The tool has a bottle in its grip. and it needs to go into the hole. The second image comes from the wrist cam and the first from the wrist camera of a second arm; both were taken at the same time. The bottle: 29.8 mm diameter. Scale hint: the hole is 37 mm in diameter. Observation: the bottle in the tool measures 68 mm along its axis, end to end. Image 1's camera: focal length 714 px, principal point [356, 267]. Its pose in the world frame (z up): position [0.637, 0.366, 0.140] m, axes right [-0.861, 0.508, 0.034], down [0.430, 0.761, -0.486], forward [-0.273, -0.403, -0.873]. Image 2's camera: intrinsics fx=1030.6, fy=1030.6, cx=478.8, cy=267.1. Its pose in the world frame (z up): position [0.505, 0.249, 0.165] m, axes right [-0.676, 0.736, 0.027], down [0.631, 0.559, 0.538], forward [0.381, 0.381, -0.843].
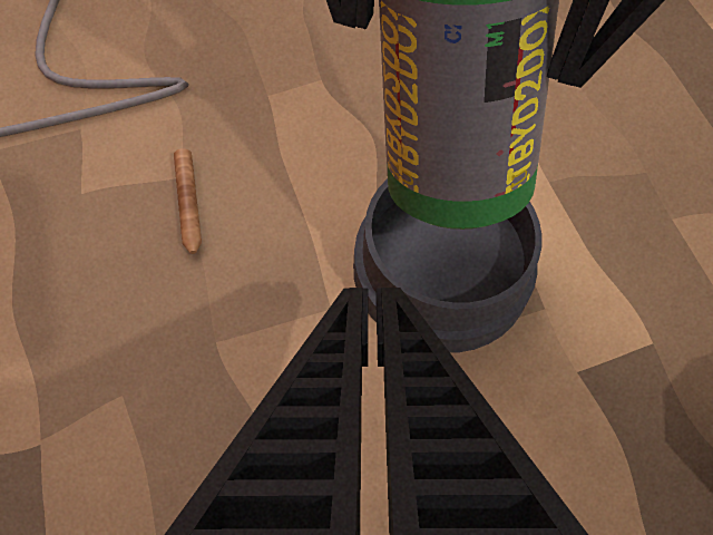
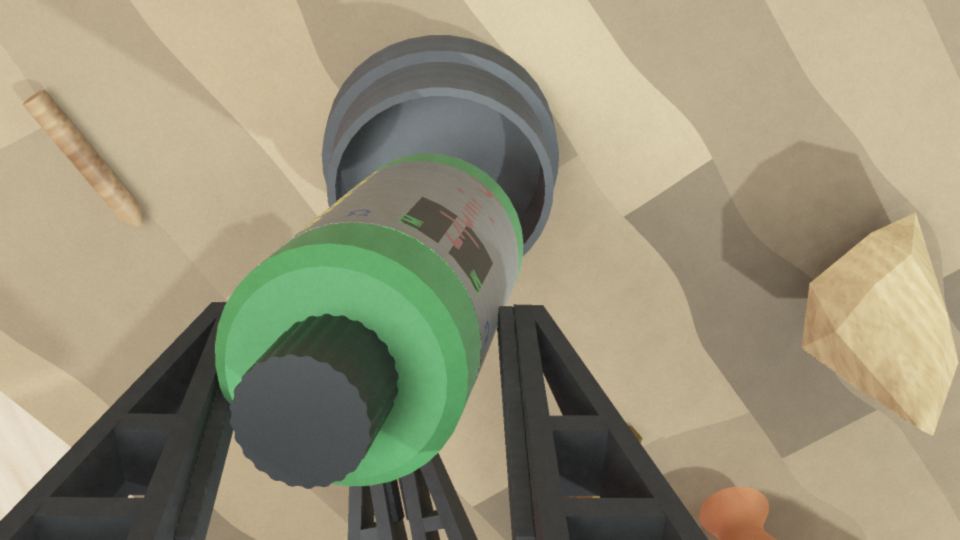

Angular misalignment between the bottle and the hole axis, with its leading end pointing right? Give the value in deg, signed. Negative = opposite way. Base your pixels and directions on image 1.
+10.6
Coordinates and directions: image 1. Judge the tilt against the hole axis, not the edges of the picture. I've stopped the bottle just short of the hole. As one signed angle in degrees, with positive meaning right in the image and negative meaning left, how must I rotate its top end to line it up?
10.6°
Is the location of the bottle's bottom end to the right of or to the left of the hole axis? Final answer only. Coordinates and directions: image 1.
left
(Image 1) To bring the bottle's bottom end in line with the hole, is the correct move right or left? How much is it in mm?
0.9 mm right
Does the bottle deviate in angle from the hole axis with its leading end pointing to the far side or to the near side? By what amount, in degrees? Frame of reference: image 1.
15.3 deg to the near side
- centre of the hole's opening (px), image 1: [453, 229]
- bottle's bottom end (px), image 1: [460, 188]
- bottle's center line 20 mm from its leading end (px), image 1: [463, 103]
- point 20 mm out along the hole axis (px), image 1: [468, 175]
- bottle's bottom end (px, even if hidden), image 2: [434, 240]
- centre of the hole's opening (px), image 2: [440, 193]
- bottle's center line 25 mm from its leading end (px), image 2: [399, 288]
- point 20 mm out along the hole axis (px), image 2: [440, 253]
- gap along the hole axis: 15.5 mm
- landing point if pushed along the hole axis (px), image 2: [435, 195]
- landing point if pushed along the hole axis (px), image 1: [449, 229]
